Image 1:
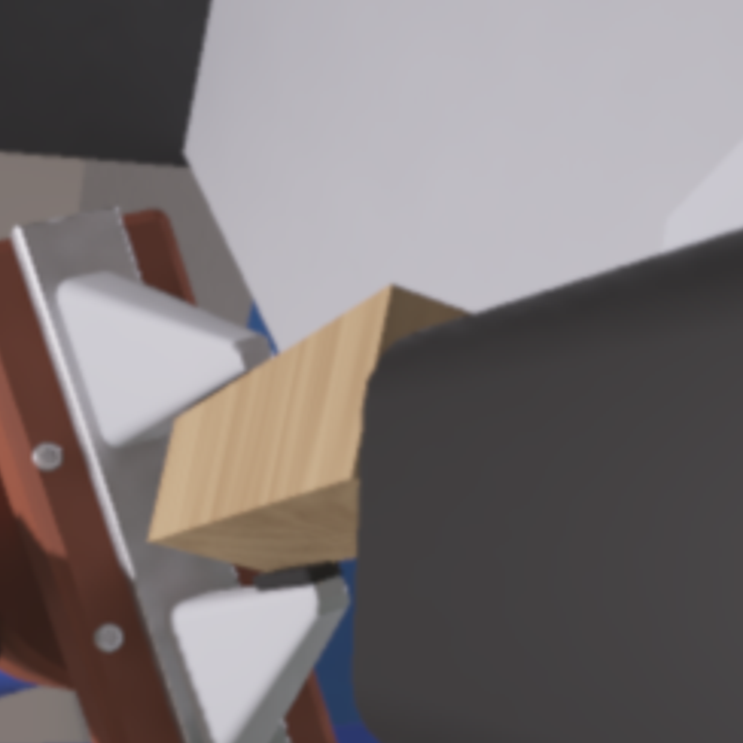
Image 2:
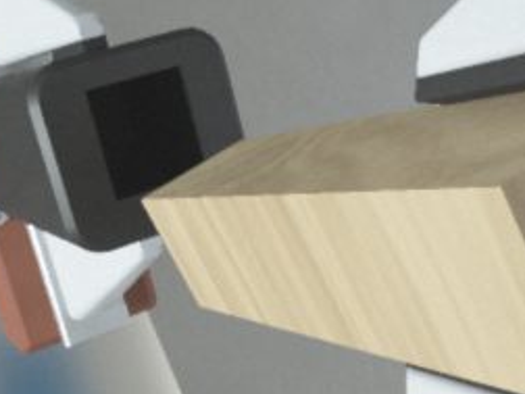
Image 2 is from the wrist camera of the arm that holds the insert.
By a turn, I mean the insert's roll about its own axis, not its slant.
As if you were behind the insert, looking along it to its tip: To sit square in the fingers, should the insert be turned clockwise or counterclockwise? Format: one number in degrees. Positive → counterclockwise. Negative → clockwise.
-31

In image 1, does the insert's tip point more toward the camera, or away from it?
toward

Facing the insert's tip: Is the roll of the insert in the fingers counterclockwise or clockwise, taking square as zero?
clockwise

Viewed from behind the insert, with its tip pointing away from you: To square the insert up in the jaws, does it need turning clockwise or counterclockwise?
clockwise
